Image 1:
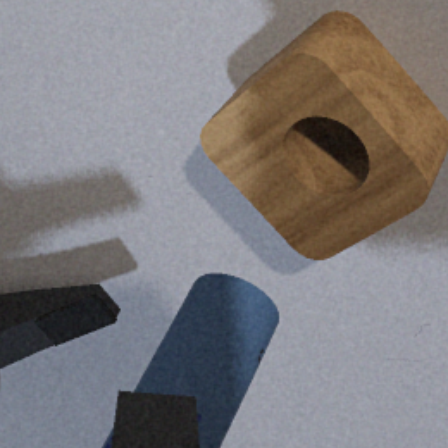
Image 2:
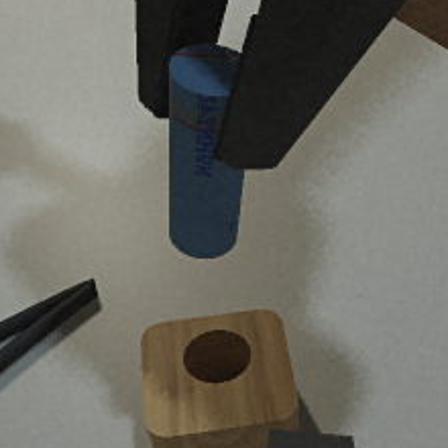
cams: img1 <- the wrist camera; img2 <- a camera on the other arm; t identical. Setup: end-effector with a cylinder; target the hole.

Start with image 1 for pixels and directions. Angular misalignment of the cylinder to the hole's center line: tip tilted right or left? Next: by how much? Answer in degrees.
Left, 7°
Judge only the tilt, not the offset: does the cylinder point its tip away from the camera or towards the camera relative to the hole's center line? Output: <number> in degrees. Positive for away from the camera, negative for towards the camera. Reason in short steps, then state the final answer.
If it were straight, the cylinder would be seen about 50° from end-on
It's seen about 58° from end-on
Its tail end leans 58 - 50 = 8° away from the camera, so its tip points towards the camera
=> -8
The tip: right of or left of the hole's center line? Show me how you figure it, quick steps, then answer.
Tip at (235, 304), hole at (325, 157)
Gap along the axis ≈ 40.5 mm
Pushed straight in, it lands at (330, 161)
Its miss has a component of 6.4 px right
Scale that way ≈ 5.43 px/mm
Offset = 6.4 / 5.43 = 1.2 mm
=> Right
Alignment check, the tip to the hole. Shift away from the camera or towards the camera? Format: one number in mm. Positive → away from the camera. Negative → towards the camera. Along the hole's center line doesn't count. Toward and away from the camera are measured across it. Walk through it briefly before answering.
Image 1: tip at (235, 304), hole at (325, 157)
Image 2: tip at (203, 233), hole at (217, 355)
Let g be the gap along the axis, d the offset away from image 1's camera, and s the offset to the right in image 1
s ≈ 1.2 mm
In image 1 it looks 25.6 mm out along the axis: 0.63 g + 0.78 d = 25.6
In image 2 it looks 25.4 mm out along the axis: 0.63 g - 0.75 d + 0.22 s = 25.4
Solving: g = 40.3 mm, d = 0.3 mm
=> -0.3
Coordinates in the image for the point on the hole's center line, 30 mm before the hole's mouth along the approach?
(258, 256)
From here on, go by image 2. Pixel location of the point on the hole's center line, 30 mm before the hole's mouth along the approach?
(203, 270)
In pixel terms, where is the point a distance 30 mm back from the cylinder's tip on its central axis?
(210, 111)
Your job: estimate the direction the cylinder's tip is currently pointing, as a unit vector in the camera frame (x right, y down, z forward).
[-0.14, 0.56, 0.81]
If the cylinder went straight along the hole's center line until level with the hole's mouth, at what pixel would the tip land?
(222, 355)
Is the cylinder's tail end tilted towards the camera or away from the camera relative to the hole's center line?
Towards
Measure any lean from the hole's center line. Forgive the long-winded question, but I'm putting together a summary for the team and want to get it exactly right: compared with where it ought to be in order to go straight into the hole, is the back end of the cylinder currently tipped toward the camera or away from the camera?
Toward
